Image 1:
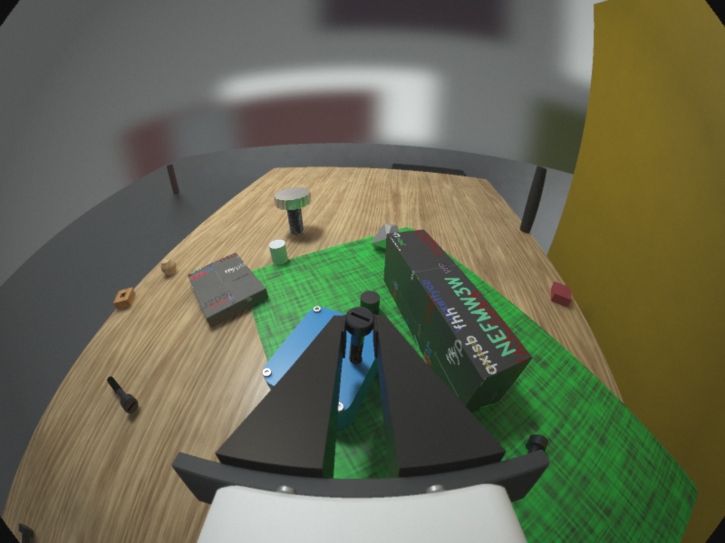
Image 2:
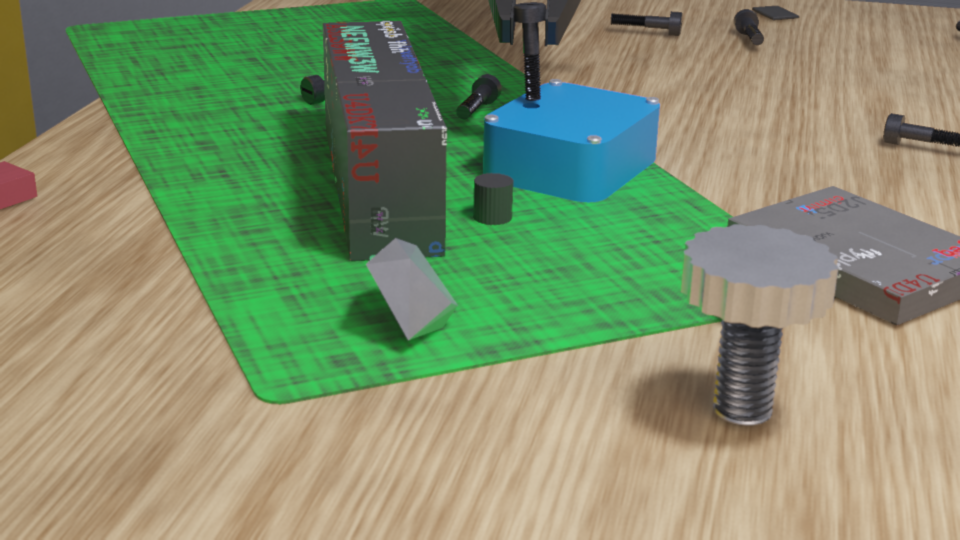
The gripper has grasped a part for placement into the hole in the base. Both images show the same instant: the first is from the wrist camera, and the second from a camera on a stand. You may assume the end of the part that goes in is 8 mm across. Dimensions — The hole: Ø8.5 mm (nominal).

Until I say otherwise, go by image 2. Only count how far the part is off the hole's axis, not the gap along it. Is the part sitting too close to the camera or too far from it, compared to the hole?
Too far
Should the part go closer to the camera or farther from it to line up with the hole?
Closer
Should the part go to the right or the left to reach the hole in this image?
The left
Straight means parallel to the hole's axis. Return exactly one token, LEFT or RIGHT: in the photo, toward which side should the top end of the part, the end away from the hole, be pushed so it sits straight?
RIGHT
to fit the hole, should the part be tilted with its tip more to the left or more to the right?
left
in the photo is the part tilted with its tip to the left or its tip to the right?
right
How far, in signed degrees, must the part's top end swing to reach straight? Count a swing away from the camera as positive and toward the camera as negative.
-5.7°
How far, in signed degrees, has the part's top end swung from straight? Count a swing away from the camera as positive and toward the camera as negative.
+5.7°
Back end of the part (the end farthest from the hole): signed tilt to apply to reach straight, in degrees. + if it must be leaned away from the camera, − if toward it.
-5.7°
